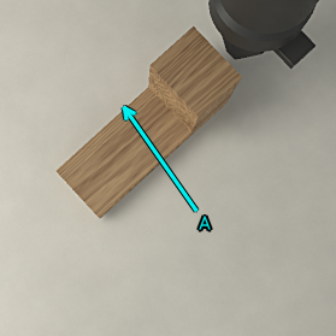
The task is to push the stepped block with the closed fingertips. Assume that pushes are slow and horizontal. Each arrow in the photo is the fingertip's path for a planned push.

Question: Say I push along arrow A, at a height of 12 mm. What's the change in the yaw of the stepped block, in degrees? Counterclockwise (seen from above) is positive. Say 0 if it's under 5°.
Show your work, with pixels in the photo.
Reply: The push goes from (195, 209) to (124, 108).
In the photo, it goes mostly up.
The center of mass is at (166, 110). Projected to the push's height, it's at (165, 114).
The push's line passes left of the center of mass.
Pushing up, left of the center of mass, turns it clockwise.
Answer: -46
